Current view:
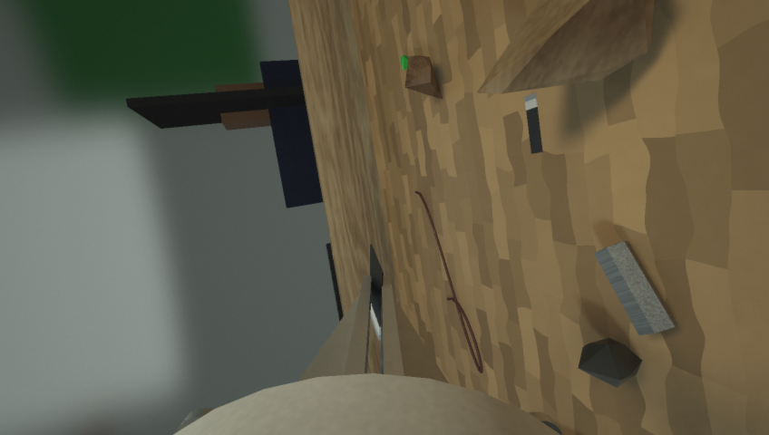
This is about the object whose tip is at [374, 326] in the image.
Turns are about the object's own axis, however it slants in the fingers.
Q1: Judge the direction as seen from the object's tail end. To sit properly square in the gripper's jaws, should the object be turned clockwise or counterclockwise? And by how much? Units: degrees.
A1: 19 degrees clockwise
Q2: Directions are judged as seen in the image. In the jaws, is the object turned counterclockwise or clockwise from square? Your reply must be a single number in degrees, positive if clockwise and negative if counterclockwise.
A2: -19
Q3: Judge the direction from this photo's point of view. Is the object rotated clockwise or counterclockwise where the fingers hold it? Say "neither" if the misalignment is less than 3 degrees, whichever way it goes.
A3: Counterclockwise
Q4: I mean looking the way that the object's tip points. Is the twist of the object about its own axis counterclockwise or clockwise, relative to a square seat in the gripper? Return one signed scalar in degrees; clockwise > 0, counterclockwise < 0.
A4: -19
